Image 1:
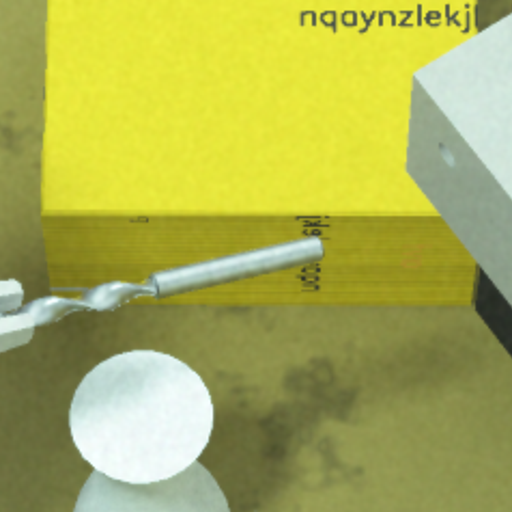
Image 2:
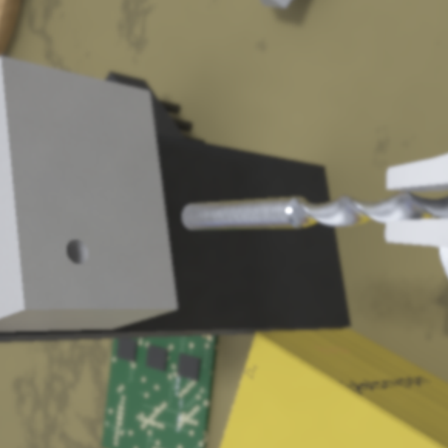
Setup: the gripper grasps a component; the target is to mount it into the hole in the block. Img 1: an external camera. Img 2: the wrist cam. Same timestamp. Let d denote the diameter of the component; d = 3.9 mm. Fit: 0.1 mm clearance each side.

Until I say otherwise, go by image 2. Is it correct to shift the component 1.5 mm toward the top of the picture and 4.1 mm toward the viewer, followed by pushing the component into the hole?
No. Swing the component's tail end 10° toward the top of the picture and 16° away from the viewer, pivoting on its leading end. Then make that move, and slide it straight in.
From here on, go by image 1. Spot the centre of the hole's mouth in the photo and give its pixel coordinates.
[447, 155]
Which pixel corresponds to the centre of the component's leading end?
[319, 247]
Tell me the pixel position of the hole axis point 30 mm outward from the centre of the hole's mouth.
[275, 261]
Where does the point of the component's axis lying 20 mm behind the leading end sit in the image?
[189, 277]
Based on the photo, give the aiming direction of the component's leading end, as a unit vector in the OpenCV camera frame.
[0.92, -0.23, 0.31]
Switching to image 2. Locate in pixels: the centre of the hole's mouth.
[77, 251]
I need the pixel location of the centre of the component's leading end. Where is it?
[192, 216]
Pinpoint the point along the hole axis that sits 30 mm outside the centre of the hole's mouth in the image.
[206, 199]
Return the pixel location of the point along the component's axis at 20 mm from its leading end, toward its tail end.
[273, 213]
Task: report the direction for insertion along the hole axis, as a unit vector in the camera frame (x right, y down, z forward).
[-0.76, 0.24, 0.60]
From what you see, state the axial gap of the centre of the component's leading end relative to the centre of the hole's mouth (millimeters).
22.3
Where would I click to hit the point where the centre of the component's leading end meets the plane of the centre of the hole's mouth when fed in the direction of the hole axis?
[100, 252]
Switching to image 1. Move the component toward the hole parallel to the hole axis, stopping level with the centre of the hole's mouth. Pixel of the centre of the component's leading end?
[445, 169]
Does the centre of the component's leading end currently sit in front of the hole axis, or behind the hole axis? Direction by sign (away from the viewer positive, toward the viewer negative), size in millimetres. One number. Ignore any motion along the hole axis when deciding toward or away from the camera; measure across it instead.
4.1
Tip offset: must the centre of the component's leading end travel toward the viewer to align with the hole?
yes
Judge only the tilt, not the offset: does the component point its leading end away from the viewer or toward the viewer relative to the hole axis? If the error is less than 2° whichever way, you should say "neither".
away
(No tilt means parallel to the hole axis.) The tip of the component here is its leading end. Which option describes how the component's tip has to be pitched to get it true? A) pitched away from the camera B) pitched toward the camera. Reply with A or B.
B
